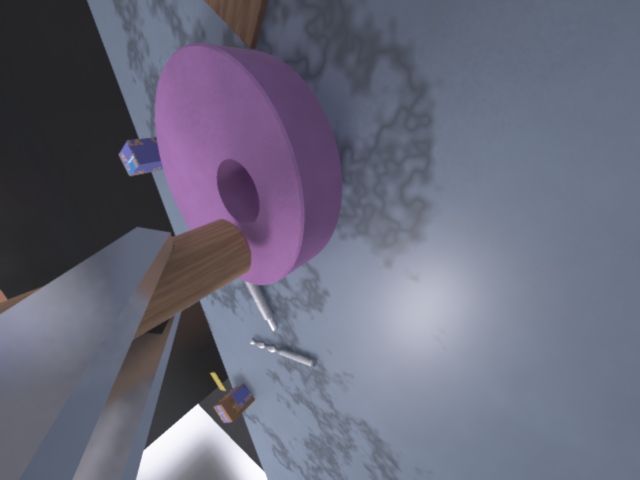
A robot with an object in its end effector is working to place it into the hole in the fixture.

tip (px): [234, 245]
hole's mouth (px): [237, 193]
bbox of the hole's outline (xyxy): [216, 159, 259, 224]
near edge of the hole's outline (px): [254, 183]
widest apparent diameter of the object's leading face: 51 px
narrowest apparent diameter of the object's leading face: 24 px
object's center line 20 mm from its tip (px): [196, 264]
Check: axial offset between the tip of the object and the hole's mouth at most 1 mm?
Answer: no
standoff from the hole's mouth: 10.1 mm
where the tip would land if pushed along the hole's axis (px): [251, 237]
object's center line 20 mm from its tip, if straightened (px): [195, 263]
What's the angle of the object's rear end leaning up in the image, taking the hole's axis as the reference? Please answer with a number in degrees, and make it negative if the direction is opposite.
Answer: 0
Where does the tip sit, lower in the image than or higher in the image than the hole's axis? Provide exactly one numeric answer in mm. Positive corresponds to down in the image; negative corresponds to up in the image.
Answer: +22.5
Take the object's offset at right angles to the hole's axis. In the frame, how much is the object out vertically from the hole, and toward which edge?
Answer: 22.5 mm, toward the bottom edge
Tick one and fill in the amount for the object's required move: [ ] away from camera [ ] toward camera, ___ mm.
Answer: Toward camera, 4.2 mm
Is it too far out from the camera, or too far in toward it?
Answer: Too far out from the camera, 4.2 mm.
